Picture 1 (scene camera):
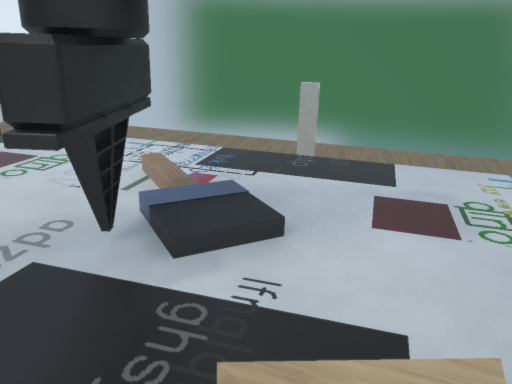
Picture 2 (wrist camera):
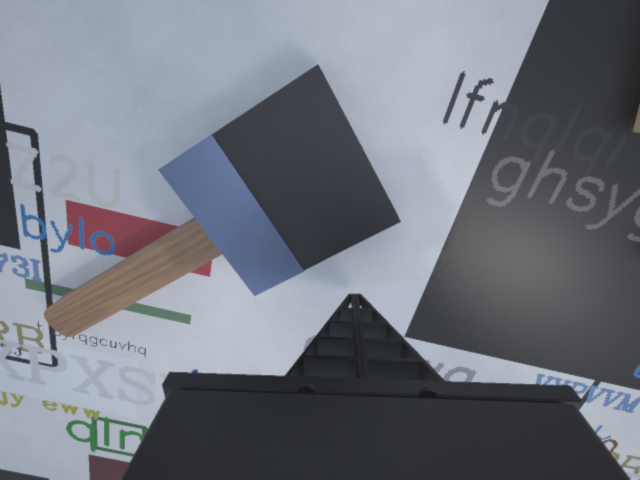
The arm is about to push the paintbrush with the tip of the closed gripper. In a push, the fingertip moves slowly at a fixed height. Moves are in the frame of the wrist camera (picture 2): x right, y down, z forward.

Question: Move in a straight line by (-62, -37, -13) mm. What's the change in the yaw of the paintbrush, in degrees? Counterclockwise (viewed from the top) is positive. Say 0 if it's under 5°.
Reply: 0
